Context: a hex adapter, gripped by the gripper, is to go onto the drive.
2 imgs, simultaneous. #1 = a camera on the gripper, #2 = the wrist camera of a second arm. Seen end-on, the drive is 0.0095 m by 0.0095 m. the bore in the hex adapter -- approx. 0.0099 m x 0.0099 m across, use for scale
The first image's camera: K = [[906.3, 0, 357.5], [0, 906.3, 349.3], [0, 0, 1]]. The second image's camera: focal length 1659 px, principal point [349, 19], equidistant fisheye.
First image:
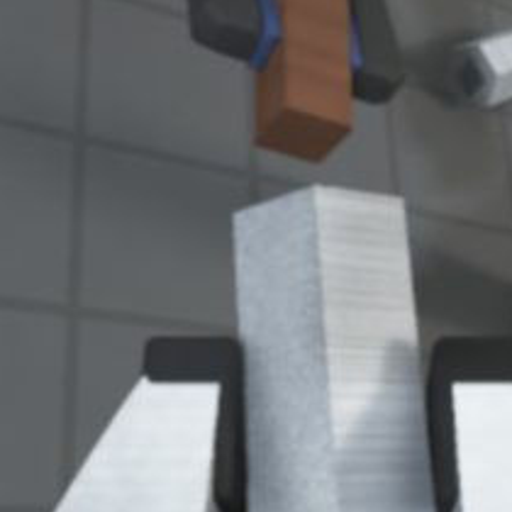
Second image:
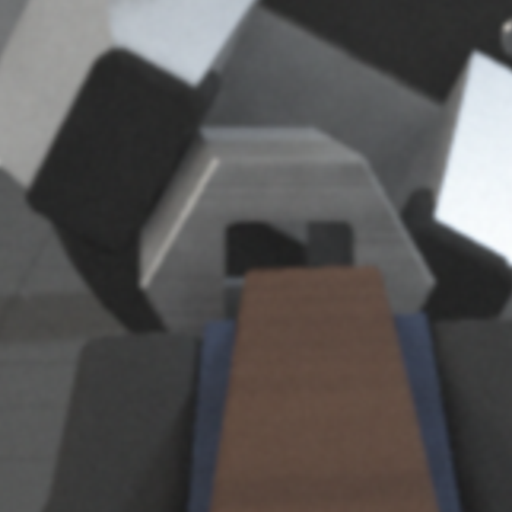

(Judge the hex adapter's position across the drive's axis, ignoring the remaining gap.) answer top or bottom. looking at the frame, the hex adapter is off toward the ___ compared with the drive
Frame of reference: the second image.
top
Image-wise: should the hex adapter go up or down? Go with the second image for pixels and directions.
Down
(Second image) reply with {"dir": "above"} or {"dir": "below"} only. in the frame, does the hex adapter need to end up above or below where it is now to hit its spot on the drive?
{"dir": "below"}
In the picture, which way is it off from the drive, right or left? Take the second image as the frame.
left
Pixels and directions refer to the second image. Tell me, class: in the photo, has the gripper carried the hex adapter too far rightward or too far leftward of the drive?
It has carried it too far leftward.
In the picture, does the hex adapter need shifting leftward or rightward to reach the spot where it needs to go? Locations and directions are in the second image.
It needs shifting rightward.
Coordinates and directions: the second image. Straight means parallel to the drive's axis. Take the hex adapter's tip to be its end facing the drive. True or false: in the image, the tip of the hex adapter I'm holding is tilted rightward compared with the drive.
True
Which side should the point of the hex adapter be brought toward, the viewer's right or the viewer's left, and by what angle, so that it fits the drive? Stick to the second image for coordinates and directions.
The viewer's left, 5°
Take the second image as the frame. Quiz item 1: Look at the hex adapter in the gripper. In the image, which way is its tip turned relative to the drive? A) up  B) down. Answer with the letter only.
A
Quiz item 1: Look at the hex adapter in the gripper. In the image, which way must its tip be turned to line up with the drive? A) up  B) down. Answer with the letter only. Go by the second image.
B
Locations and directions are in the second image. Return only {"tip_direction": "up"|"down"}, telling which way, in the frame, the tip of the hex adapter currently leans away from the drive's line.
{"tip_direction": "up"}
